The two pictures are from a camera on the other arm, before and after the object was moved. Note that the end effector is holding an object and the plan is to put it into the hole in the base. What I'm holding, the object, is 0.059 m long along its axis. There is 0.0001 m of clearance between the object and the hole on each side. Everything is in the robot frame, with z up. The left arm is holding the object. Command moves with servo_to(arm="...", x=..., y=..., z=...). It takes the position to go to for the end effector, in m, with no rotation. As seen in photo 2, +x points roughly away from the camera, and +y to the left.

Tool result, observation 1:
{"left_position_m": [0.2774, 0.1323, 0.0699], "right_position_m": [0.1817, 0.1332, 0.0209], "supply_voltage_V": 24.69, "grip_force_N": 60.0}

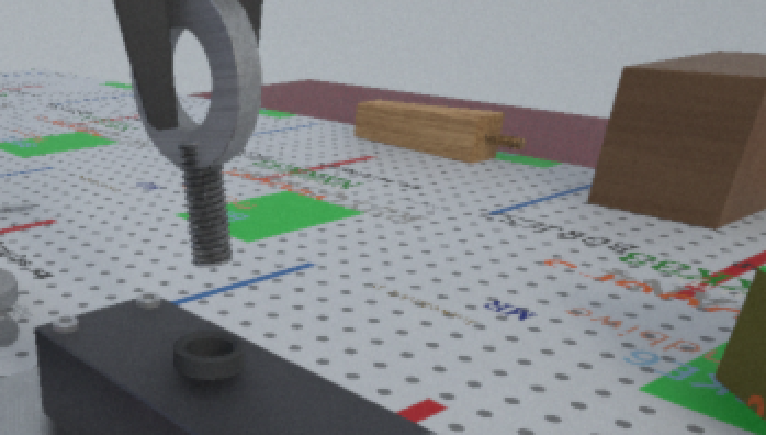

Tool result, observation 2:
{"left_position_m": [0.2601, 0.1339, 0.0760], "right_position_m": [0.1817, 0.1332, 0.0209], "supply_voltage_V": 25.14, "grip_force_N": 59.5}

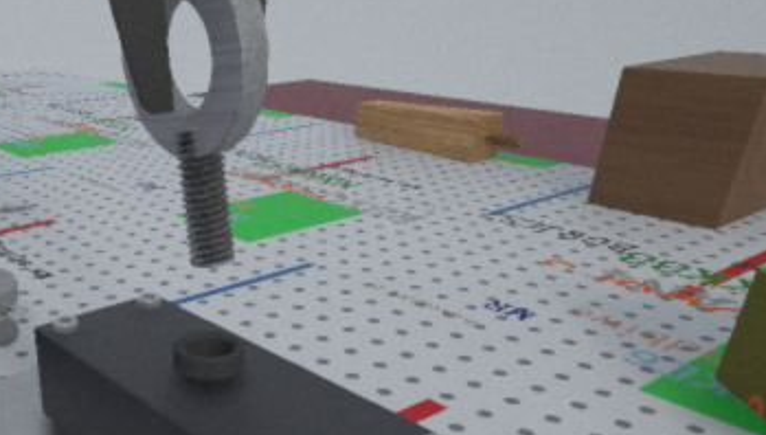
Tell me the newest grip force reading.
59.5 N
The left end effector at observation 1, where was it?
[0.2774, 0.1323, 0.0699]
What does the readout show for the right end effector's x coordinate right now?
0.1817
